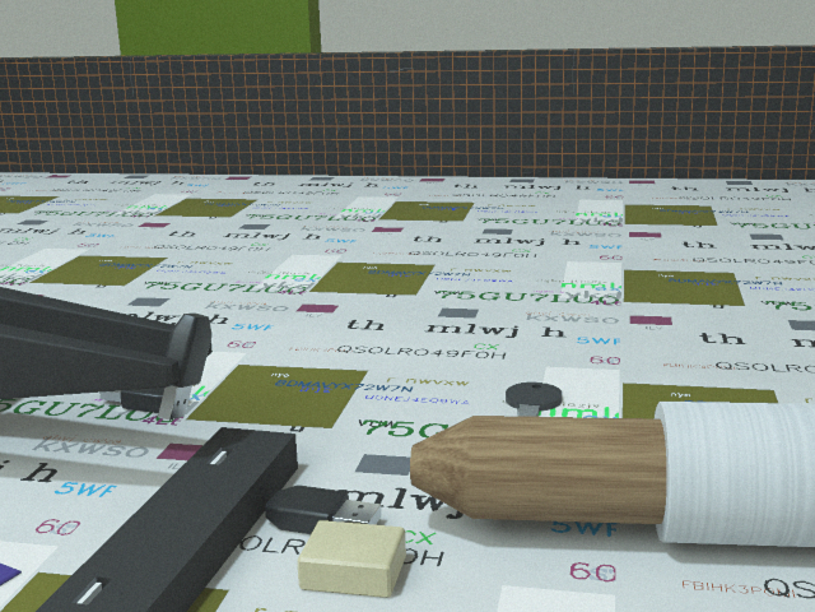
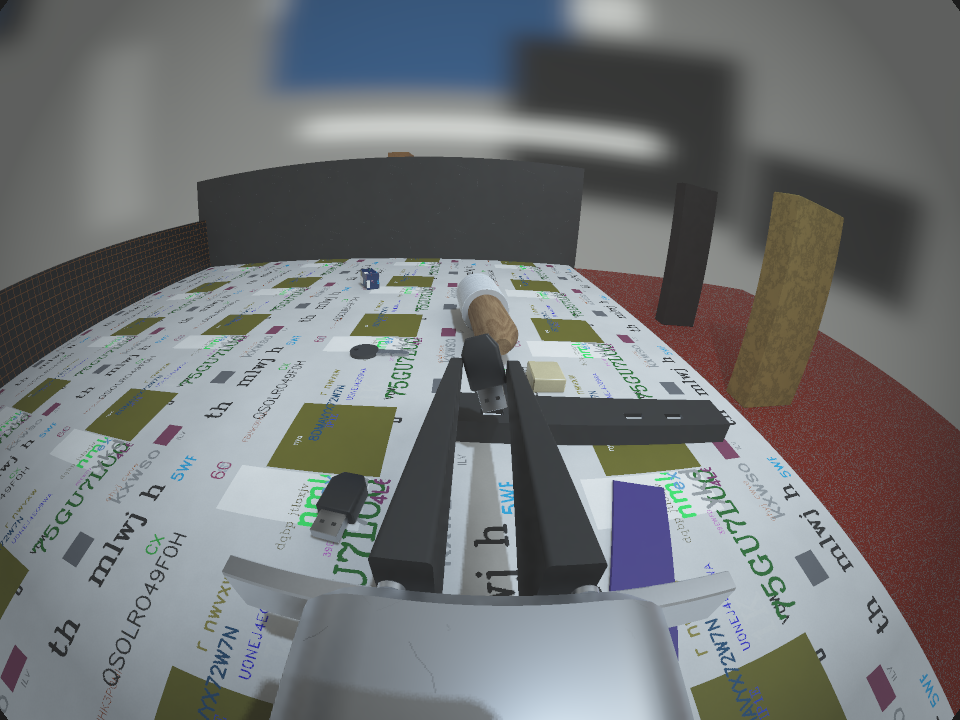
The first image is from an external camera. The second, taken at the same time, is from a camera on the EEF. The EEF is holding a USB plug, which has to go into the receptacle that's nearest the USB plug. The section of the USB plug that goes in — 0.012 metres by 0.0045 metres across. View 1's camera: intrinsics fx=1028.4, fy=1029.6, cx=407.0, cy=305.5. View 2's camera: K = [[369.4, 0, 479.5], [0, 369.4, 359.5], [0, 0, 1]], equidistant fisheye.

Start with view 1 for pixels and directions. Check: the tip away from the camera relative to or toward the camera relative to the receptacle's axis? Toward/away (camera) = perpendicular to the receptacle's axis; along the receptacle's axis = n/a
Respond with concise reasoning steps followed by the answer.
View 1: tip at (171, 416), receptacle at (220, 455)
View 2: tip at (495, 408), receptacle at (491, 412)
Let g be the gap along the axis, d the offset away from view 1's camera, and s the offset to the right in view 1
s ≈ -14.8 mm
In view 1 it looks 14.9 mm out along the axis: 0.9 g + 0.43 d + 0.01 s = 14.9
In view 2 it looks 1.4 mm across the axis (right is positive): -0.85 d - 0.53 s = 1.4
Solving: g = 13.1 mm, d = 7.6 mm
=> Away

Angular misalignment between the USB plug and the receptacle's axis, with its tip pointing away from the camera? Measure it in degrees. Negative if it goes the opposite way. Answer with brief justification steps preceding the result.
If it were straight, the USB plug would be seen about 67° from end-on
It's seen about 77° from end-on
Its top leans 77 - 67 = 10° away from the camera, so its tip points toward the camera
=> -10

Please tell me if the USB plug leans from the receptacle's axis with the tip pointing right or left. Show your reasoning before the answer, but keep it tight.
Tip at (171, 416)
30 mm back along its center line: (192, 331)
If it were straight, that would be at (162, 333)
The difference has a component of 30.4 px right
At about 3.08 px/mm, that's 30.4 / 3.08 = 9.9 mm
Its top leans asin(9.9 / 30) = 19° that way, so its tip points left
=> Left
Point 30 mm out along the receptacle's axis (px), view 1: (212, 373)
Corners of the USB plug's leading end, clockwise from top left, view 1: (157, 417), (173, 412), (185, 416), (169, 420)
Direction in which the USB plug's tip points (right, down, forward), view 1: [-0.25, 0.96, 0.07]
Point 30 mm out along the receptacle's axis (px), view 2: (495, 361)
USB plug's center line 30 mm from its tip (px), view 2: (479, 348)
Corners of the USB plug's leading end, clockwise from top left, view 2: (483, 409), (507, 404), (507, 407), (482, 413)
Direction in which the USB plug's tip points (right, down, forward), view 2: [0.25, 0.94, 0.22]
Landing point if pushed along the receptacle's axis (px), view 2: (493, 430)
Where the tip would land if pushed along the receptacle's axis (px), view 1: (175, 452)
